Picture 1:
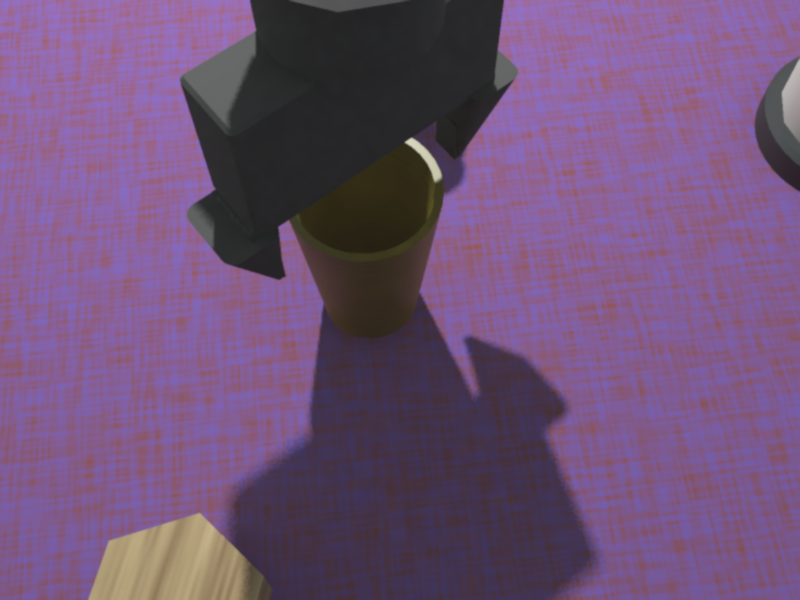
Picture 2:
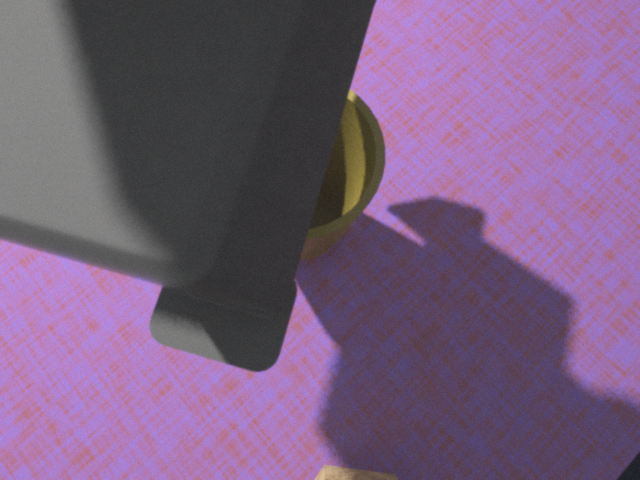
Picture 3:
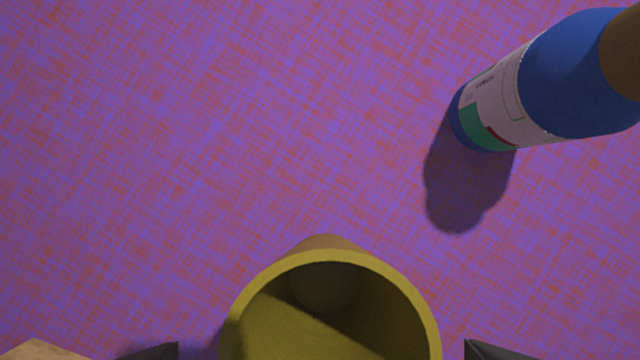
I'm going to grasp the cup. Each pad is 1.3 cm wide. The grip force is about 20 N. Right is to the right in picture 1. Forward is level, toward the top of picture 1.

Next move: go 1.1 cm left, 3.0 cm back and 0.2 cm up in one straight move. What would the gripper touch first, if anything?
The cup
